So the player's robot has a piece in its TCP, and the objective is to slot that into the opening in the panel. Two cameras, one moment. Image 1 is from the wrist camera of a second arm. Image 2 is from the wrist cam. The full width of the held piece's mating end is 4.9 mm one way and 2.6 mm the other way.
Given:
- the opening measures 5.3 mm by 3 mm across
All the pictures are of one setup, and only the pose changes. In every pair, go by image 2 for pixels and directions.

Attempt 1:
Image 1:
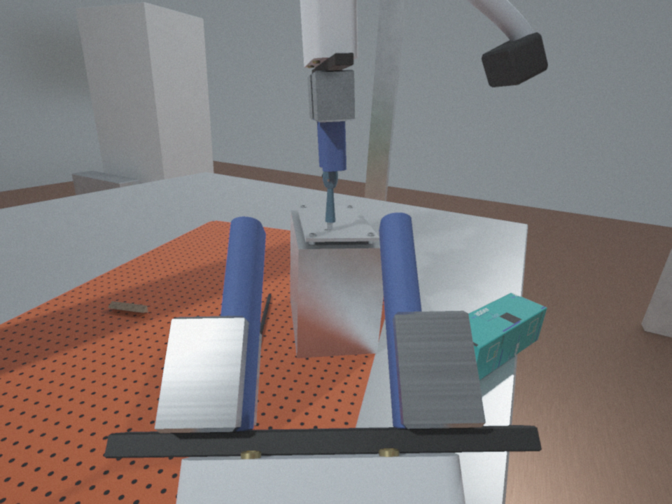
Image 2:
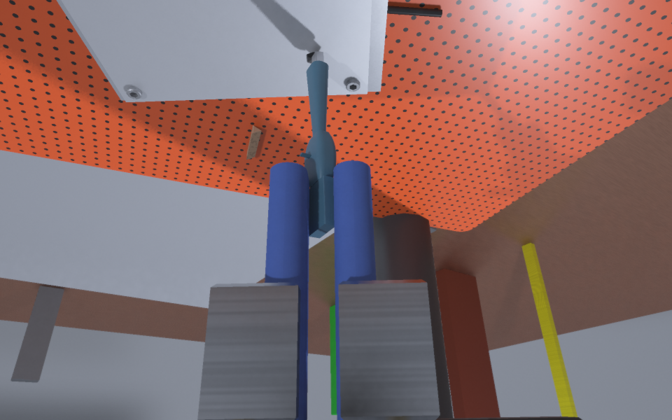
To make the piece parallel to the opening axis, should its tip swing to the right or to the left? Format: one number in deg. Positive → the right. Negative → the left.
1
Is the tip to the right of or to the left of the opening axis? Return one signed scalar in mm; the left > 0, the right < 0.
-1.9
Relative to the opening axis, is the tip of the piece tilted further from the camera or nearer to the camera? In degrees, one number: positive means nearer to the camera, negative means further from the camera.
3

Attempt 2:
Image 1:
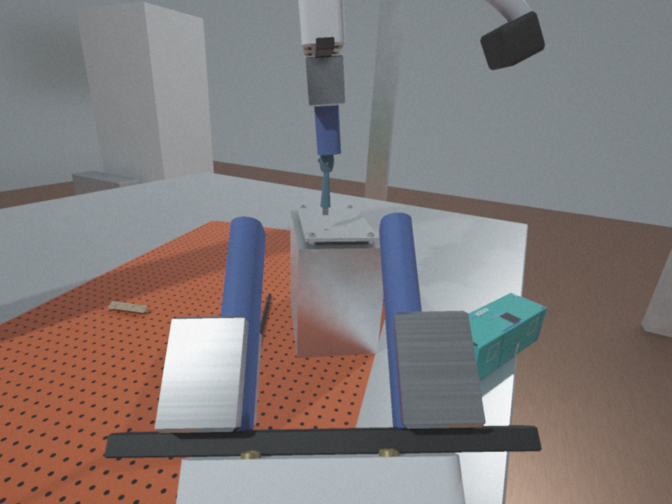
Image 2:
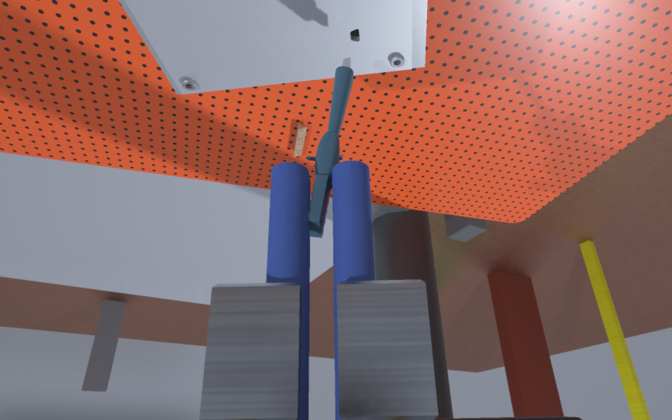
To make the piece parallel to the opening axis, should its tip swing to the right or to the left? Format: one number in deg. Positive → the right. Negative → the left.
-9
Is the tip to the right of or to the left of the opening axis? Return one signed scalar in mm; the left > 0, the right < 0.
3.0
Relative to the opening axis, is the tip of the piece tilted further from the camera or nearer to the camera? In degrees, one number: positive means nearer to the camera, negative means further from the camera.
0

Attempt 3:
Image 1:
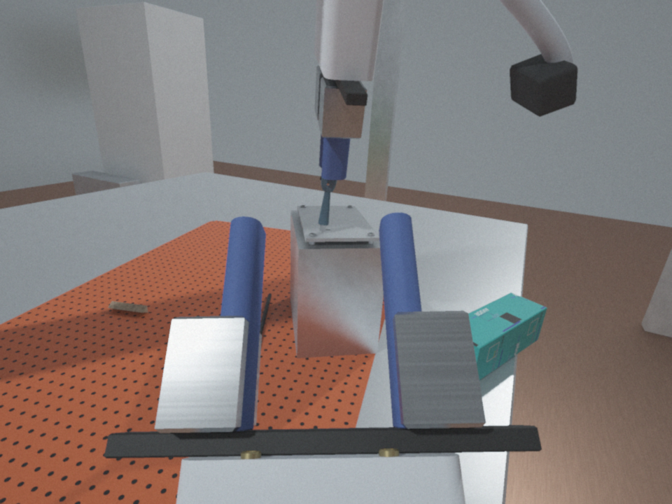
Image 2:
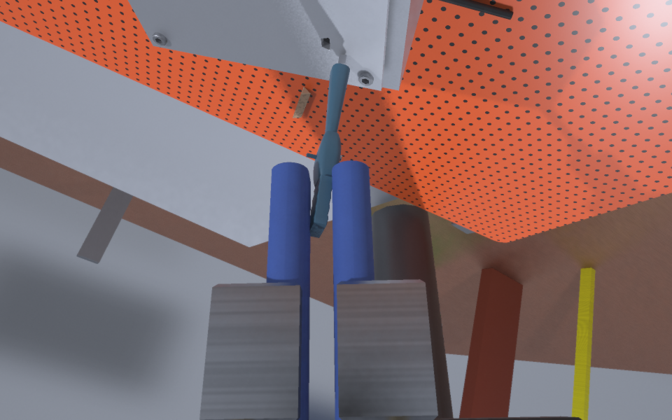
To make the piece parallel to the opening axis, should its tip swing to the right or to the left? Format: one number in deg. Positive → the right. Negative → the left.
8
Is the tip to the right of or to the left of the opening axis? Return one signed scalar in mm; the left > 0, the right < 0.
-6.8
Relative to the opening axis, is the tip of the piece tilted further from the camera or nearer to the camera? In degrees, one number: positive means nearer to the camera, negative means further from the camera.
-6

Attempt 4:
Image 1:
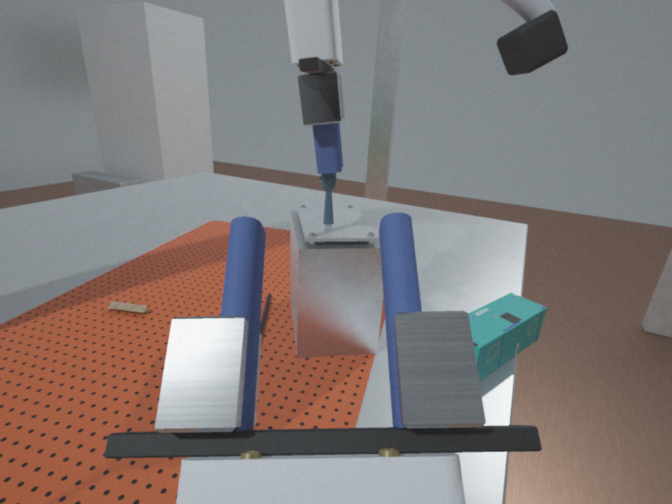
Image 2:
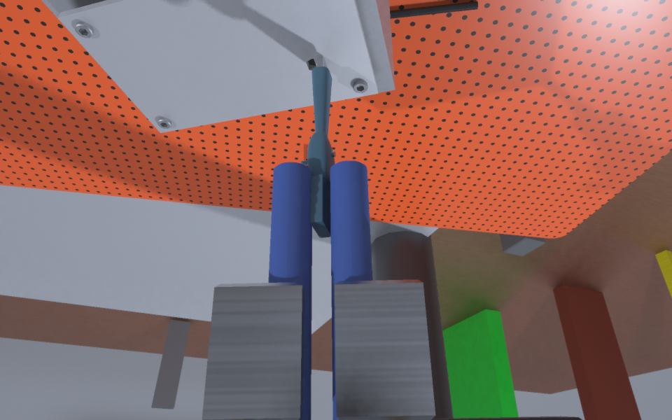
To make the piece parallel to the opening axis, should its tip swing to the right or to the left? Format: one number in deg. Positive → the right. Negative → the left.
2
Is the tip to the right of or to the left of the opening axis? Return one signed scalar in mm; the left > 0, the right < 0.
-3.4
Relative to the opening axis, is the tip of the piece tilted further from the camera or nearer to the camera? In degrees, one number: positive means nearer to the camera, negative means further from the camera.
2

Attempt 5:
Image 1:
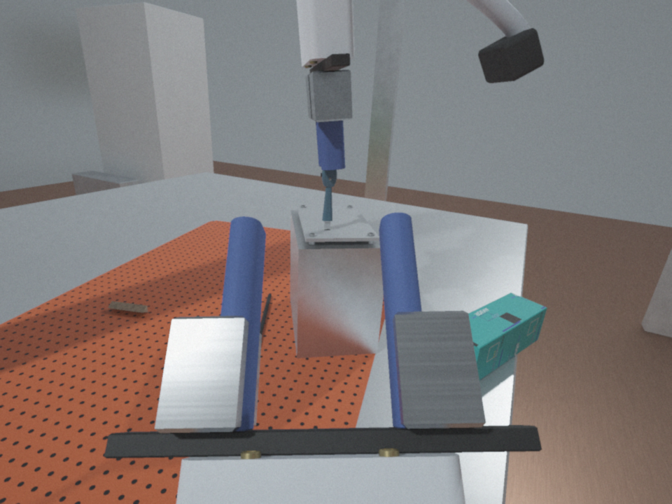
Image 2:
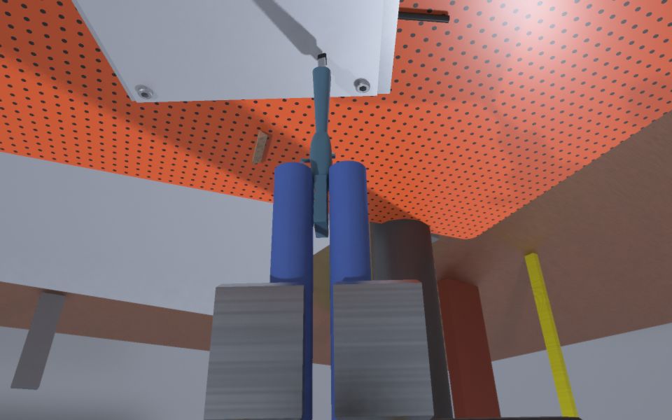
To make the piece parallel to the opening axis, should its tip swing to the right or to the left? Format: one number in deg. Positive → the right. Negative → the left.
0
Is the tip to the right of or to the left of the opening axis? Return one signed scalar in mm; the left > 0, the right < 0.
0.0
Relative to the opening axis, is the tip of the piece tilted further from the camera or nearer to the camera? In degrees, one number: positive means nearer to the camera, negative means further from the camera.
0
